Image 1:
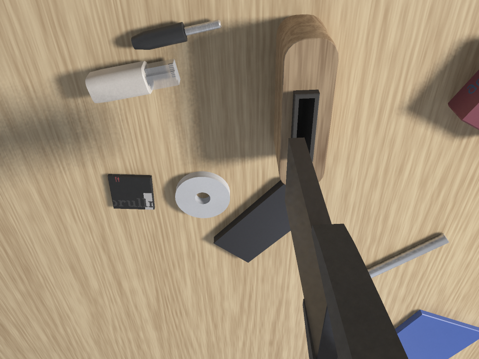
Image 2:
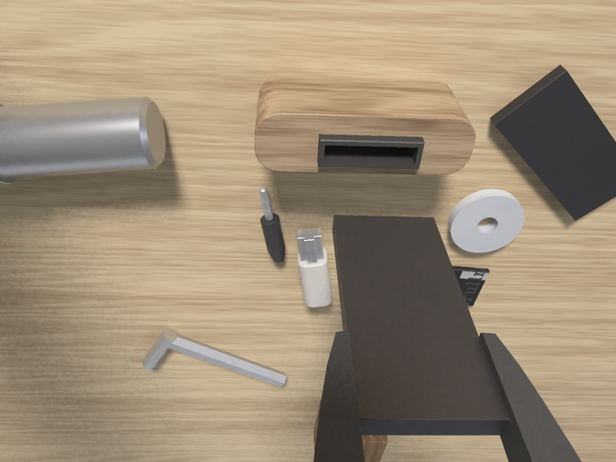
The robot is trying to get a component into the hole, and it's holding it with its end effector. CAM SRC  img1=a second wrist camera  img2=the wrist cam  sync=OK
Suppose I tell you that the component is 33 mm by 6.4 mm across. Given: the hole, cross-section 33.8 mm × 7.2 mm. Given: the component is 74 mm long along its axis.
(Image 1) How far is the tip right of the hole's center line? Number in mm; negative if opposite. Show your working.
Tip at (293, 170), hole at (304, 130)
Gap along the axis ≈ 29.4 mm
Pushed straight in, it lands at (286, 133)
Its miss has a component of 18.4 px left
Scale that way ≈ 2.12 px/mm
Offset = 18.4 / 2.12 = 8.7 mm
=> -8.7
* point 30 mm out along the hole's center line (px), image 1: (314, 168)
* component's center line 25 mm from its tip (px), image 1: (303, 210)
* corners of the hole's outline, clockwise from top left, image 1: (299, 98), (315, 98), (309, 159), (295, 159)
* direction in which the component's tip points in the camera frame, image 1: [-0.04, -0.62, 0.78]
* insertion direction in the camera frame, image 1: [-0.02, -0.62, 0.78]
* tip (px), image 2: (382, 223)
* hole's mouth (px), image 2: (370, 155)
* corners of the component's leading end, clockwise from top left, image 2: (333, 214), (433, 216), (429, 232), (332, 230)
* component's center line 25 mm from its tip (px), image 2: (394, 274)
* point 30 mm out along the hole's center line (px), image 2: (382, 203)
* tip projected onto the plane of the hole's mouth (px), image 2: (371, 175)
